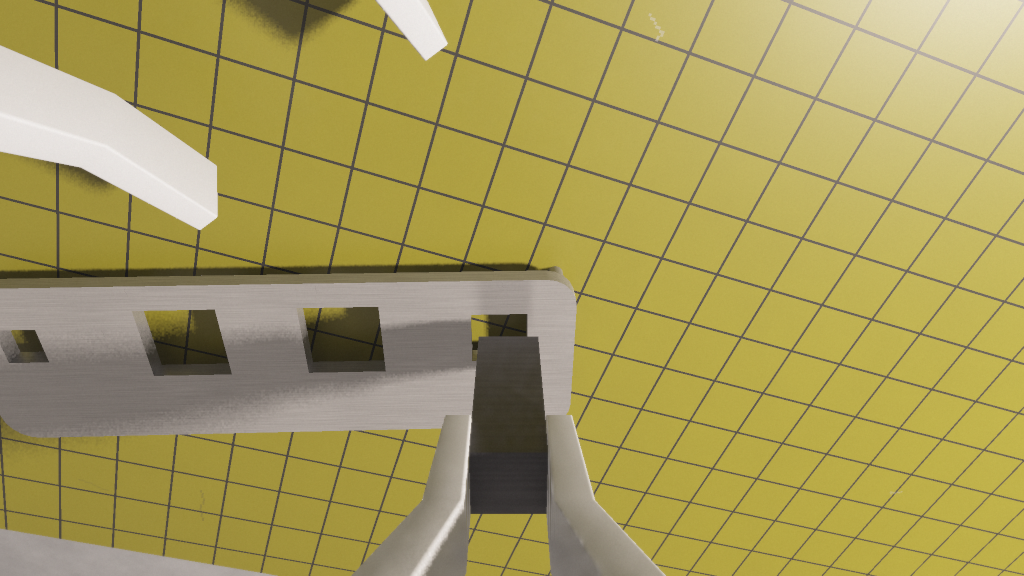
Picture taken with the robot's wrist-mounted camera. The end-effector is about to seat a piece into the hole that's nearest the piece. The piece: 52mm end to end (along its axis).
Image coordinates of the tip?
(508, 362)

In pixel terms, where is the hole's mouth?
(499, 337)

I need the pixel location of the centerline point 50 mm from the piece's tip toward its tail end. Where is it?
(508, 479)

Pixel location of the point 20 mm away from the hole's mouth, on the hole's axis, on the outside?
(500, 378)

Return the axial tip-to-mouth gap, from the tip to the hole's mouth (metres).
0.014 m

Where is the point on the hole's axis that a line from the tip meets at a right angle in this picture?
(500, 365)

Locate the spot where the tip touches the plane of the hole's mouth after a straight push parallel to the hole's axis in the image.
(506, 334)

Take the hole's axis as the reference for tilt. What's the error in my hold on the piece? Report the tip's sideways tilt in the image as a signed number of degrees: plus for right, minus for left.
2°

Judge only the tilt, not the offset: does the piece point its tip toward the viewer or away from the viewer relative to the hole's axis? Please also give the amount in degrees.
Away, 6°

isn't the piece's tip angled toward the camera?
no

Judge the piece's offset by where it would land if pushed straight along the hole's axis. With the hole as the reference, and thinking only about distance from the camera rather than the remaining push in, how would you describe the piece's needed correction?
Further from the camera

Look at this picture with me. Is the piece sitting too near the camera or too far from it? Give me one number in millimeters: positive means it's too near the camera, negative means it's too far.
+1 mm

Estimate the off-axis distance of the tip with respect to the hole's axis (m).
0.003 m
